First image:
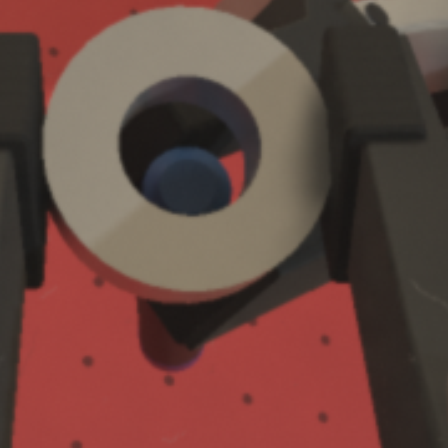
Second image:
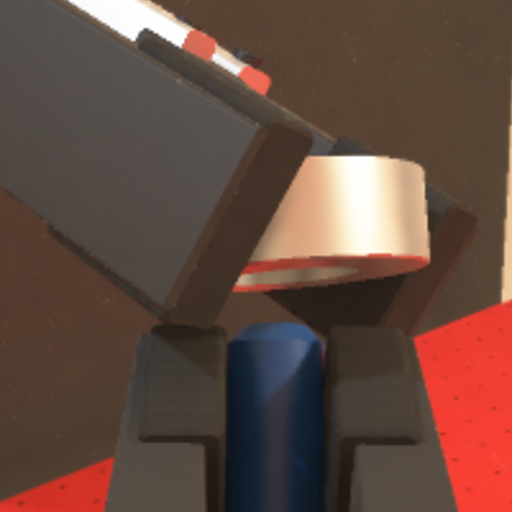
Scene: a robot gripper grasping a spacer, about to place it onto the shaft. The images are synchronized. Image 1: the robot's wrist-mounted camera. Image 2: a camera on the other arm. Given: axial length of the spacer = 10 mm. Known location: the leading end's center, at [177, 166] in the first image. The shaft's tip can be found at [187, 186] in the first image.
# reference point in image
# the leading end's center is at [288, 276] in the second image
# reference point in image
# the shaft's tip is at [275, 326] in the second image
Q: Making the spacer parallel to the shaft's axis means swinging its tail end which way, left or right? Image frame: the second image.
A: right
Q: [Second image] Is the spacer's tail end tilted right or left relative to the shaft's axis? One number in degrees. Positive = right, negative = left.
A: -5
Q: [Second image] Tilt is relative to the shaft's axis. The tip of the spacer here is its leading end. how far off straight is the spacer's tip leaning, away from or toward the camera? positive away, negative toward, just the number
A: +4°
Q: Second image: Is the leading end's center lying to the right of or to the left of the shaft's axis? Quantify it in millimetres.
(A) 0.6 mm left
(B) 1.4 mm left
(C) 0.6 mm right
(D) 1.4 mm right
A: D
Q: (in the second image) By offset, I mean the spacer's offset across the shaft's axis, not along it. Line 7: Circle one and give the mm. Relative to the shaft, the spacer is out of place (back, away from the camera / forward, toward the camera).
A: Back, away from the camera, 0.6 mm
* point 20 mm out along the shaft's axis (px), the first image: [192, 137]
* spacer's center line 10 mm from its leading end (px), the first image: [190, 145]
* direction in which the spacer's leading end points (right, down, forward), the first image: [-0.11, 0.24, 0.96]
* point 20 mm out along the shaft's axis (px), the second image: [276, 145]
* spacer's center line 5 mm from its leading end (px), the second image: [284, 230]
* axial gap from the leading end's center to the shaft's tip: 5.6 mm
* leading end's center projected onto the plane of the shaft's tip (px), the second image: [288, 327]
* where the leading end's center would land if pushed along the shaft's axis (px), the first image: [177, 179]
